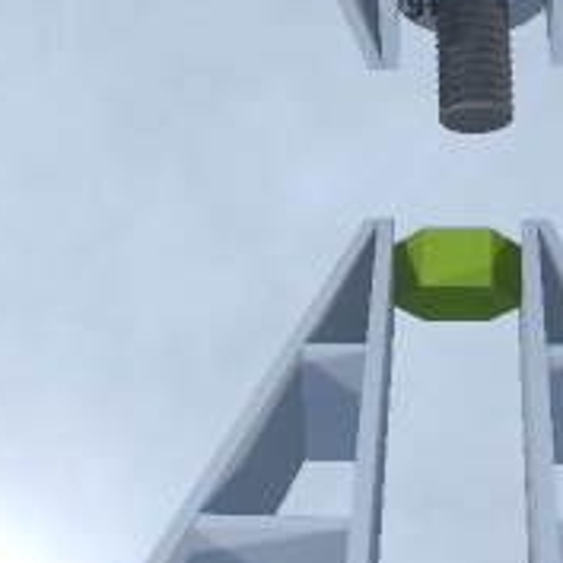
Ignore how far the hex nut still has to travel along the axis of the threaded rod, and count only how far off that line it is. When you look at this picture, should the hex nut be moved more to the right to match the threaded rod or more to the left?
right
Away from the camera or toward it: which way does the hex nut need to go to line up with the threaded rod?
toward
